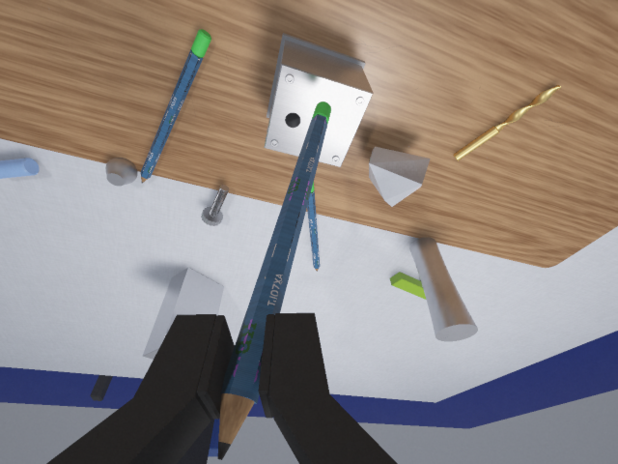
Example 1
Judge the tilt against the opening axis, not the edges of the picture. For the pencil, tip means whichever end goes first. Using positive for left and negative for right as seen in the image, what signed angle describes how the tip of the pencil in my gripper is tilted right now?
-11°

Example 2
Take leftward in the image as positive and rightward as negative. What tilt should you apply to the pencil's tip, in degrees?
11°

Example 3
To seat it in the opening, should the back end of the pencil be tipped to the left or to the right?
right

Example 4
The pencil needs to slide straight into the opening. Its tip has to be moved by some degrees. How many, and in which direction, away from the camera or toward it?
2 degrees, away from the camera.

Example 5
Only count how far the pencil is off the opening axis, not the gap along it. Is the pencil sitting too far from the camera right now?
No

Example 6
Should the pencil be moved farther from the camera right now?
Yes

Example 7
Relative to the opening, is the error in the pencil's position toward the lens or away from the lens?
Toward the lens

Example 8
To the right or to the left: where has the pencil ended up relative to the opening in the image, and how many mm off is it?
To the right, 16.1 mm

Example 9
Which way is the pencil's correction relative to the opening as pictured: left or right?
Left
